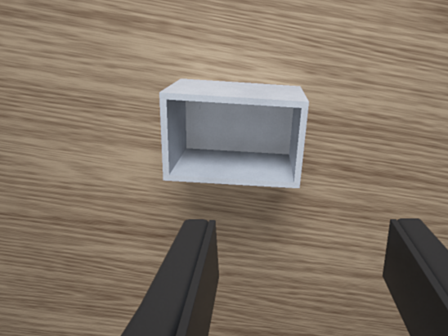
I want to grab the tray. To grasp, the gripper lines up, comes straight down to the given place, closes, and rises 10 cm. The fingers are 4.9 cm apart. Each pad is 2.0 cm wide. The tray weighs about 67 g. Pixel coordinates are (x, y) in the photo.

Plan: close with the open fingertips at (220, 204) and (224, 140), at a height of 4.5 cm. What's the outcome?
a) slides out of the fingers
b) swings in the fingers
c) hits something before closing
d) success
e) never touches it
d
